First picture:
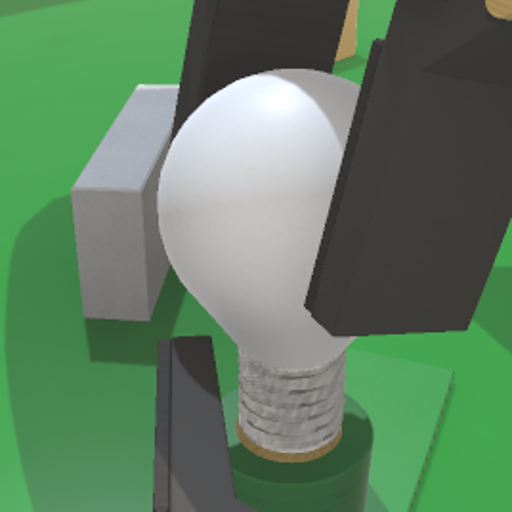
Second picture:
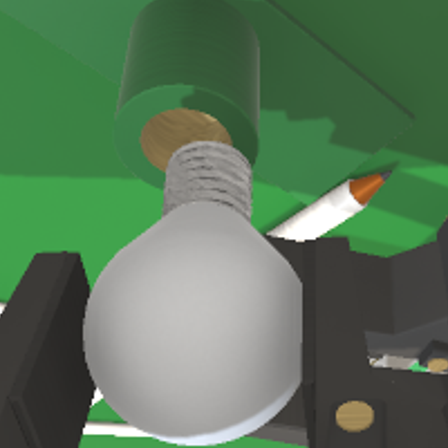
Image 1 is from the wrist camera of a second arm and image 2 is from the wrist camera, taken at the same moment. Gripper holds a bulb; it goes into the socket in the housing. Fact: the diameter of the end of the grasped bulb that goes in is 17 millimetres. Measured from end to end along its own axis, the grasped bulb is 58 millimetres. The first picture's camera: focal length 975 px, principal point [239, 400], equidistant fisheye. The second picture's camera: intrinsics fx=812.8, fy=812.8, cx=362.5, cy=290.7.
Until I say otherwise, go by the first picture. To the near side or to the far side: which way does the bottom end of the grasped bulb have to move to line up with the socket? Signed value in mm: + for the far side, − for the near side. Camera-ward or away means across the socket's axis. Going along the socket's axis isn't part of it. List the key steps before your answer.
The first picture: leading end at [290, 421], socket at [289, 427]
The second picture: leading end at [209, 170], socket at [186, 144]
Let g be the gap along the axis, d the offset away from the first picture's camera, and s the offset to the right in the first picture
s ≈ 0.3 mm
In the first picture it looks 1.0 mm out along the axis: 0.77 g + 0.64 d = 1.0
In the second picture it looks 4.9 mm across the axis (right is positive): -0.96 d + 0.27 s = 4.9
Solving: g = 5.5 mm, d = -5.0 mm
Answer: 5.0
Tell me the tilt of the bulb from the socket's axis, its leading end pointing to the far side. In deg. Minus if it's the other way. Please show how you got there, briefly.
Leading end at [290, 421]
50 mm back along its center line: [294, 131]
If it were straight, that would be at [301, 129]
The difference has a component of 1.7 px to the near side
At about 2.82 px/mm, that's 1.7 / 2.82 = 0.6 mm
Its tail end leans asin(0.6 / 50) = 1° that way, so its leading end points to the far side
Answer: 1
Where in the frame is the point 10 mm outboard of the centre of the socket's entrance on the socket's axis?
[290, 379]
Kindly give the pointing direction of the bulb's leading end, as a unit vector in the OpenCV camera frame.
[0.02, 0.78, 0.63]
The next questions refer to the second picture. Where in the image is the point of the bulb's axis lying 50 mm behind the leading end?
[197, 389]
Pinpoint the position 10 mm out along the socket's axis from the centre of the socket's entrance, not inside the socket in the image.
[183, 179]
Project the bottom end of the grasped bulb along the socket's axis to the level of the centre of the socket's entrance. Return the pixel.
[211, 152]
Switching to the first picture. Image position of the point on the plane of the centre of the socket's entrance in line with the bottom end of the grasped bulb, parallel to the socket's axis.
[289, 446]
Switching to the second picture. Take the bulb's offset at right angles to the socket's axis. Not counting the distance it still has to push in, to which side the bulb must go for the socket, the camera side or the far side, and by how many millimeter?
To the camera side, 1.2 mm.
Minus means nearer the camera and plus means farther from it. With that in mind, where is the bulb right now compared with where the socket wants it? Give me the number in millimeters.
+1.2 mm
